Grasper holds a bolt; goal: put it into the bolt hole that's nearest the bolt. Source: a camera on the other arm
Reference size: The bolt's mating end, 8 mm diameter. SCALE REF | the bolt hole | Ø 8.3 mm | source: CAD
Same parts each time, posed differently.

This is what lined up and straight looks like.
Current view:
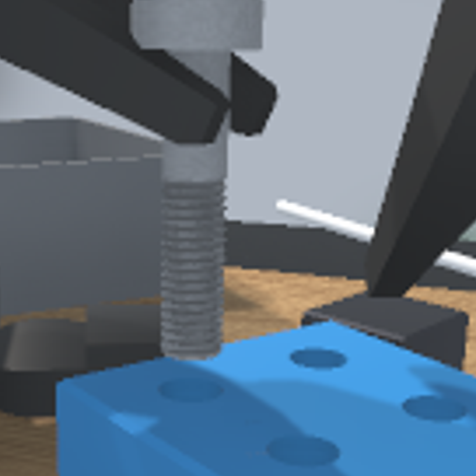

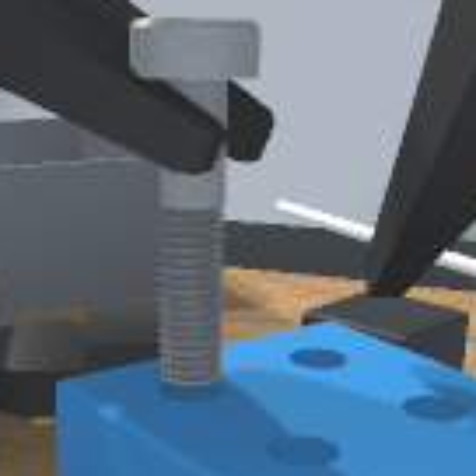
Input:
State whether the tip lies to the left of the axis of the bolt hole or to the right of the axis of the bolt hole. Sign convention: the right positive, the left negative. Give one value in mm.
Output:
0.0
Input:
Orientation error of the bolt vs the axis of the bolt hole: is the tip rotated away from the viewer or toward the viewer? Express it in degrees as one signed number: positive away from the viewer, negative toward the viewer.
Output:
0
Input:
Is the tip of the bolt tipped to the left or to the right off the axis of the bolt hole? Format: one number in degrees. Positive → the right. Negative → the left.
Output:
0
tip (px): [190, 375]
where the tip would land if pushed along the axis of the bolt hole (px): [190, 390]

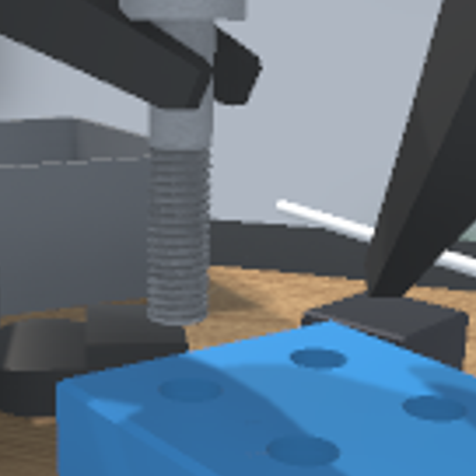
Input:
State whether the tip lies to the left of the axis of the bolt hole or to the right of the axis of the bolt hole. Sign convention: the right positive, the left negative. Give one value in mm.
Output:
-1.8
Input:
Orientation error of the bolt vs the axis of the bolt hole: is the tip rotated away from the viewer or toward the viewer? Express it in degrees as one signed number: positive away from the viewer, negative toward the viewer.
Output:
0
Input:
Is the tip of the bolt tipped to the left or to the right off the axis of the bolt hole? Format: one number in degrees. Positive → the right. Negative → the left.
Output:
0
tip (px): [177, 316]
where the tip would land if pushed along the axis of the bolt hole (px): [176, 379]

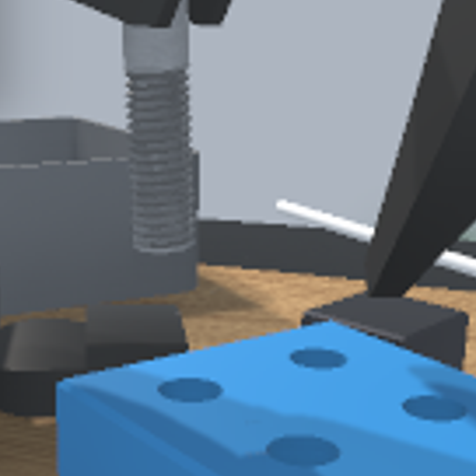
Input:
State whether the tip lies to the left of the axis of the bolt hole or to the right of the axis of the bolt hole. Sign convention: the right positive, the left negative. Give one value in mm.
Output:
-3.6
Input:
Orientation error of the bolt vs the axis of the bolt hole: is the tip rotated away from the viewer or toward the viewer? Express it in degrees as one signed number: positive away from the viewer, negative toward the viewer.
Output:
4
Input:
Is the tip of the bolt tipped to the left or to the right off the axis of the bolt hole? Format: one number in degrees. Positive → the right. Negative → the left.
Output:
3
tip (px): [163, 244]
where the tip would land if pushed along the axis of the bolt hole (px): [162, 382]

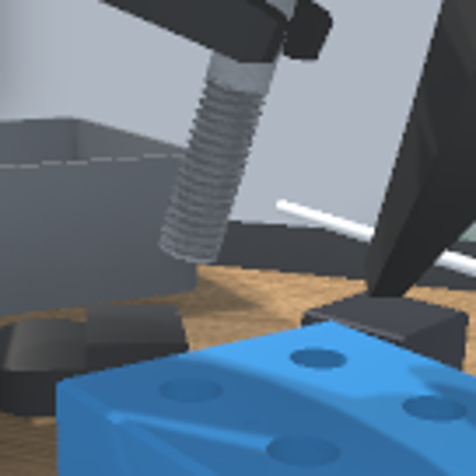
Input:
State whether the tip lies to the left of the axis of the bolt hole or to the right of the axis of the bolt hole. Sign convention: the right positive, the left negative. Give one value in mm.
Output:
-0.7
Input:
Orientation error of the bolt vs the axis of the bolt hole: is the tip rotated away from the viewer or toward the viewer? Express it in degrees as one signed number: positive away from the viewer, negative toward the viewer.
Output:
5
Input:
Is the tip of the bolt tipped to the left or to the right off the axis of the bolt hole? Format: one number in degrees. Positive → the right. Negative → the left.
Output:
-14
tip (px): [187, 251]
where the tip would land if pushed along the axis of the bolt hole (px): [185, 379]

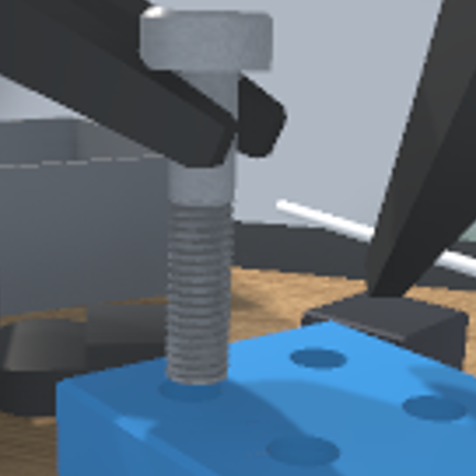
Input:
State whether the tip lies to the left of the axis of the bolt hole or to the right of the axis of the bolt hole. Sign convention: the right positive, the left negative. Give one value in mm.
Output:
0.8
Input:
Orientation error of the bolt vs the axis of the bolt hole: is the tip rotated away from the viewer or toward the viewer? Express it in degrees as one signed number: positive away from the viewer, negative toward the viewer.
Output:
0
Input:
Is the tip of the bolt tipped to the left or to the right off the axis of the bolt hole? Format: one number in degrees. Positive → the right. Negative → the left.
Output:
0
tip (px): [196, 374]
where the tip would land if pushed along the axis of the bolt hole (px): [196, 397]

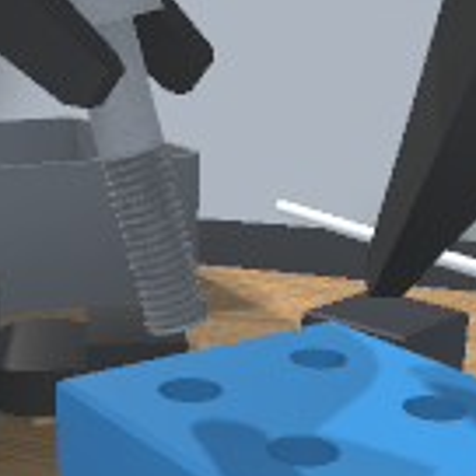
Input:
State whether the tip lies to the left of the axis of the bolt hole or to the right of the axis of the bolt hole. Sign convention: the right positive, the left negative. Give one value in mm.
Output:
-1.6
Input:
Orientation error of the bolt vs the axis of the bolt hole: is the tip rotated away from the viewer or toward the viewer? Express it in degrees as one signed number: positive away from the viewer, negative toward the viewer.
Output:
1
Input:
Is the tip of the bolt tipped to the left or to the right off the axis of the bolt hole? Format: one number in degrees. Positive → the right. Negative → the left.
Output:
15
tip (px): [178, 322]
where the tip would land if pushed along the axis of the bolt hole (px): [177, 392]

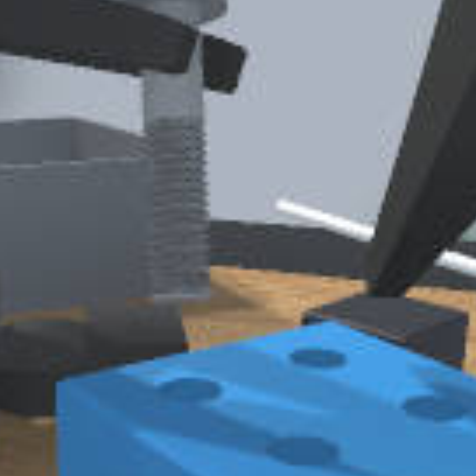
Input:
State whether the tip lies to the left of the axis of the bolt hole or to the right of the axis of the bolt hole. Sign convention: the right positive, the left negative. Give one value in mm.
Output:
-1.3
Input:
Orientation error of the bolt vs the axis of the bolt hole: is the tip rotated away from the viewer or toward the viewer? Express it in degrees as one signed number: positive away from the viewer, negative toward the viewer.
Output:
-21
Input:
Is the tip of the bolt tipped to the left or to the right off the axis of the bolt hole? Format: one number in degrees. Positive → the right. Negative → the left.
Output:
4
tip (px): [181, 299]
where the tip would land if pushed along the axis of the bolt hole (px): [180, 390]
